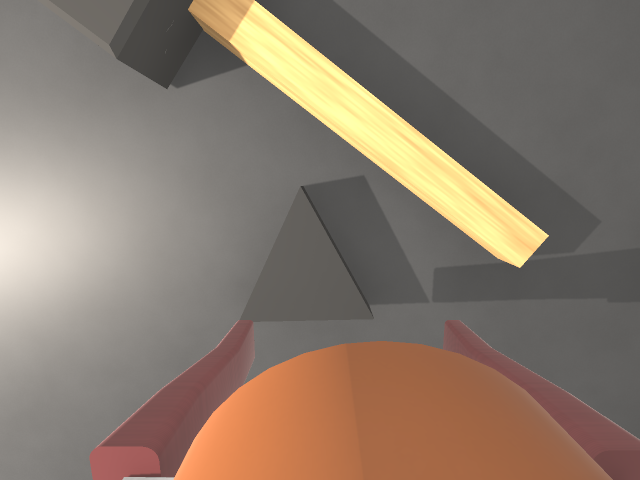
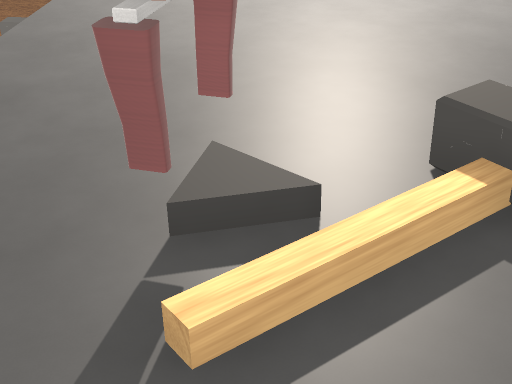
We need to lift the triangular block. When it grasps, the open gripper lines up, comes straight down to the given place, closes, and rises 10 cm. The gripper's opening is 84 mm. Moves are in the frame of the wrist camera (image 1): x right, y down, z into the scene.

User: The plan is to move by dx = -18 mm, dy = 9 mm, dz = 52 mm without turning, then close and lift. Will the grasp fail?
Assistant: Yes.

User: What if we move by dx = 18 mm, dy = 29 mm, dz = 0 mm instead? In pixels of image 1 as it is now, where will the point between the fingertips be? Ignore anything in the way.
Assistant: [388, 405]

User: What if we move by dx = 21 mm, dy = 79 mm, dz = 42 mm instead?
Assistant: [377, 454]
